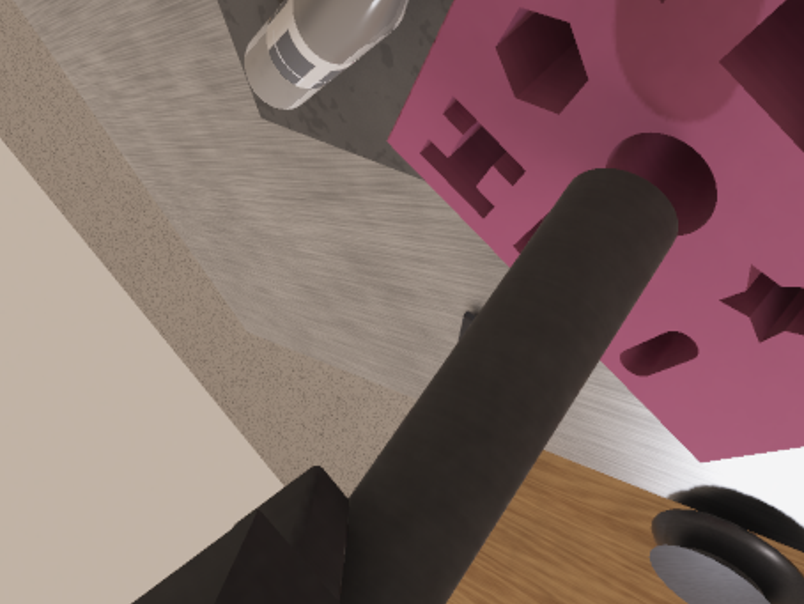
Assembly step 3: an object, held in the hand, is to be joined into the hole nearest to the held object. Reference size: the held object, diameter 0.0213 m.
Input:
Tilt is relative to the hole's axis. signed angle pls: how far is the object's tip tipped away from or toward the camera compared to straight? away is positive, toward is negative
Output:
-2.2°
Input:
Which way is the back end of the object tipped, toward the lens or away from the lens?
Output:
Away from the lens
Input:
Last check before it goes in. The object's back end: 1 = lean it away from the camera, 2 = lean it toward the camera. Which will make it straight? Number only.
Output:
2
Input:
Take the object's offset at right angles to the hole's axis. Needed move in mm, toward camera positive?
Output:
-2.9 mm
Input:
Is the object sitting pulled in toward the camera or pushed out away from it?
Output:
Pulled in toward the camera, 2.9 mm.
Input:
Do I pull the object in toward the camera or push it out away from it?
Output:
Push it out away from the camera, 2.9 mm.
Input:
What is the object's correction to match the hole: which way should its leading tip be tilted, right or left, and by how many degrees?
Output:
Right, 7.8 degrees
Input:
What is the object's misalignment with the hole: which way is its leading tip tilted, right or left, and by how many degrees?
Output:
Left, 7.8 degrees
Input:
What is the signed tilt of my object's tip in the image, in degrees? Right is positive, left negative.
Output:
-7.8°
